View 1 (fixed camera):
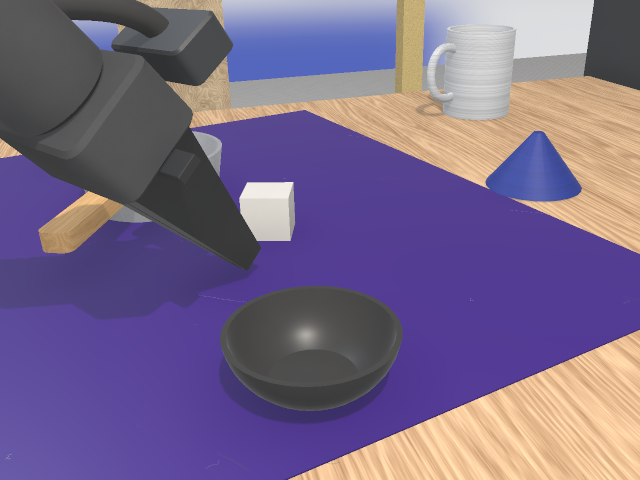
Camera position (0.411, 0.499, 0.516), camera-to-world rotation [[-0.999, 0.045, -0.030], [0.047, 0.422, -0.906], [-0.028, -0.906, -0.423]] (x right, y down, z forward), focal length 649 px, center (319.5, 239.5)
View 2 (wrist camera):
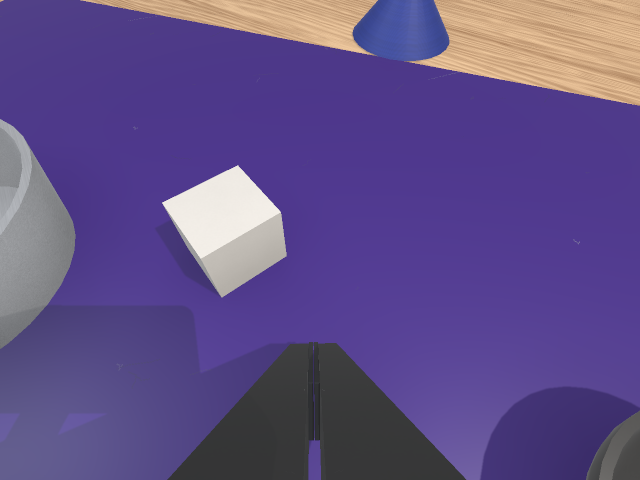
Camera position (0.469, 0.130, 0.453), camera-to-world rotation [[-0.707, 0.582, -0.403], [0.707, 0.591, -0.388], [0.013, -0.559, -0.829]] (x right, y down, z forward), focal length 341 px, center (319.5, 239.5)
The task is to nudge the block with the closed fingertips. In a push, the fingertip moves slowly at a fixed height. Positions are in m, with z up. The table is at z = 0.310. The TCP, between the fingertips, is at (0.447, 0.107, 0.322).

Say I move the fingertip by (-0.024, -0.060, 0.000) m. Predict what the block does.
It slides, and turns counterclockwise by about 30° (seen from above).

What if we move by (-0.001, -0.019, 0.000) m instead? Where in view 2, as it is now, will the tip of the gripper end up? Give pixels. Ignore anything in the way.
(281, 327)

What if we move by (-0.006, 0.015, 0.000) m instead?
(353, 382)
